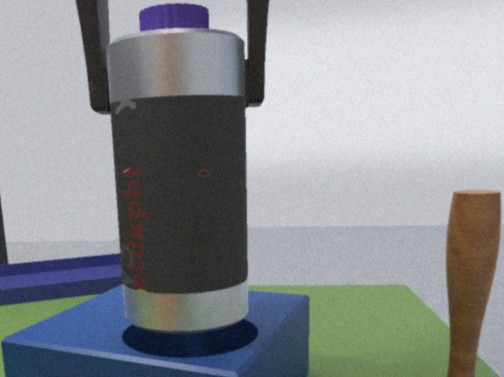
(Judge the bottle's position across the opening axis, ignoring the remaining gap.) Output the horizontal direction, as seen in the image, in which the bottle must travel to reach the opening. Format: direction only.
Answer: right
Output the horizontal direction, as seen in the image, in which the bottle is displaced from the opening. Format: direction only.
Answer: left
